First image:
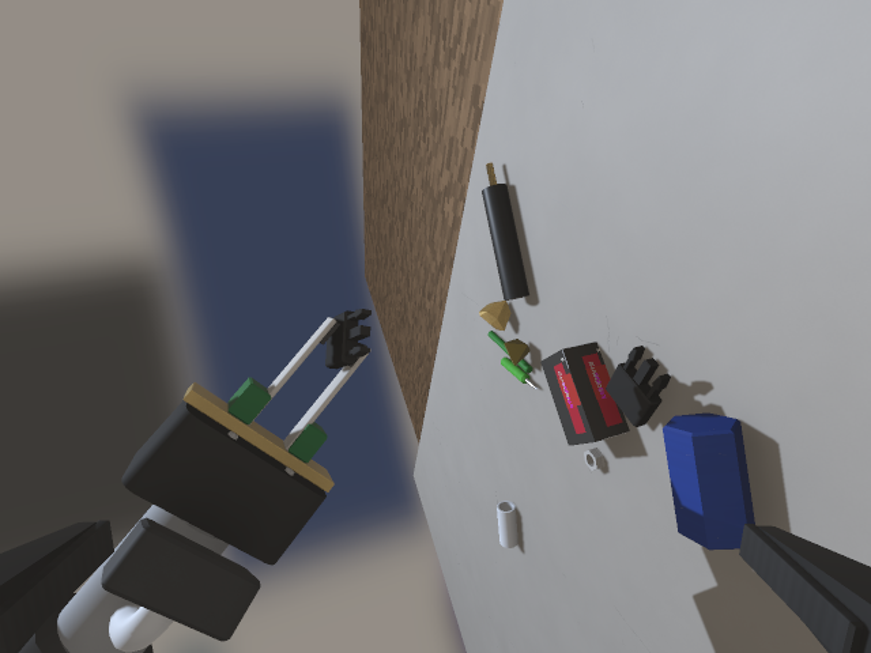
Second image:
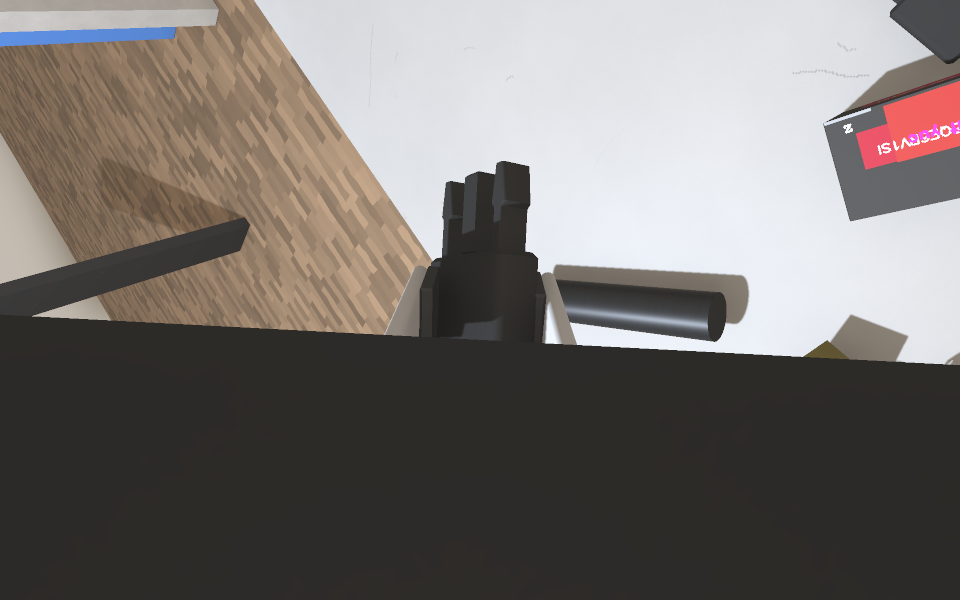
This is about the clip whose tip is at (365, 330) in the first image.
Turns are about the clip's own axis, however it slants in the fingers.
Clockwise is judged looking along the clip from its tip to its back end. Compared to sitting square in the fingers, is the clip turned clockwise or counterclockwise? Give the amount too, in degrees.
Counterclockwise, 30 degrees
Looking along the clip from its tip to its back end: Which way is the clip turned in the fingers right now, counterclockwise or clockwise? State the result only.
Counterclockwise
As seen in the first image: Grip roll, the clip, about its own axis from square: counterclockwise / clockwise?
Counterclockwise
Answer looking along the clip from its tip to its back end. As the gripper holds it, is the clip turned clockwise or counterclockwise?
Counterclockwise
